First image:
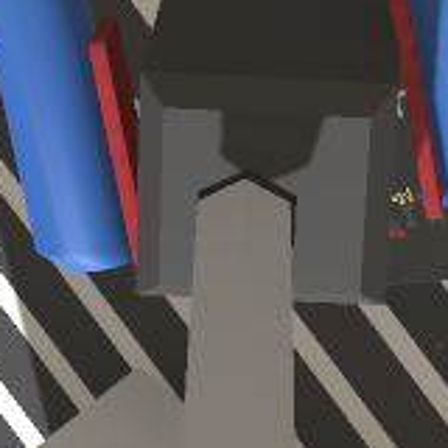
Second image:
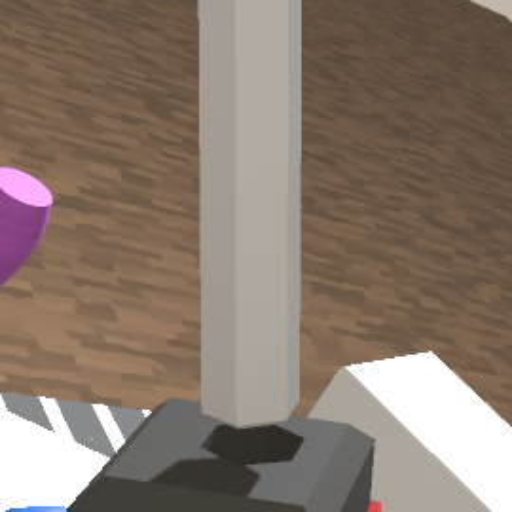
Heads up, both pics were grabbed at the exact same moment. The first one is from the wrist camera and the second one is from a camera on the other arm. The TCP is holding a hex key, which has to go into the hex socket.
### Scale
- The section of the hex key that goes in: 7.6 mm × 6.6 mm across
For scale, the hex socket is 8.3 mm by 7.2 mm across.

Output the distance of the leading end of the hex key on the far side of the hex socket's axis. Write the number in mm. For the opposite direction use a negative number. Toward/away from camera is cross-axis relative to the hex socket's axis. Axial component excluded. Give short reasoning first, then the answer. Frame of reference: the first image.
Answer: The first image: tip at [243, 222], hex socket at [246, 219]
The second image: tip at [251, 412], hex socket at [253, 442]
Let g be the gap along the axis, d the offset away from the first image's camera, and s the offset to the right in the first image
s ≈ -0.2 mm
In the first image it looks 0.3 mm out along the axis: 0.47 g + 0.88 d = 0.3
In the second image it looks 2.3 mm out along the axis: 0.9 g + 0.4 d + 0.15 s = 2.3
Solving: g = 3.2 mm, d = -1.4 mm
So: -1.4
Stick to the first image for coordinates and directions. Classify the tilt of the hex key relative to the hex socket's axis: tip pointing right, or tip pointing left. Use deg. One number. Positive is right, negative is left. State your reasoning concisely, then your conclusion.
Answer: Tip at [243, 222]
20 mm back along its center line: [239, 374]
If it were straight, that would be at [219, 369]
The difference has a component of 20.8 px right
At about 15.85 px/mm, that's 20.8 / 15.85 = 1.3 mm
Its tail end leans asin(1.3 / 20) = 4° that way, so its tip points left
So: -4
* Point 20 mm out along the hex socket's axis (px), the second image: [268, 194]
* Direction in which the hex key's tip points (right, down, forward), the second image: [-0.03, 0.98, 0.19]
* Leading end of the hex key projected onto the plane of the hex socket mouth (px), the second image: [248, 450]
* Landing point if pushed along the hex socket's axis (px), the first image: [246, 202]
